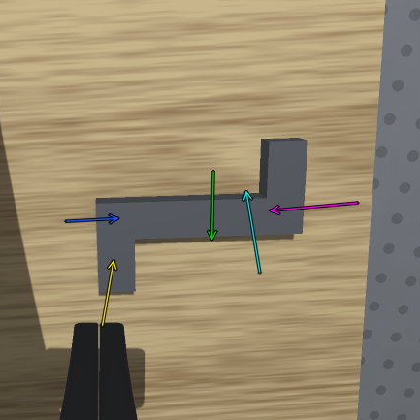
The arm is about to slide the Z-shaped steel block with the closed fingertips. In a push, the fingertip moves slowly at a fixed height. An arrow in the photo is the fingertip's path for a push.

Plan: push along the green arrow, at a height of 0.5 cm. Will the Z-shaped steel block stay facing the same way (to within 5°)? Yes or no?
No
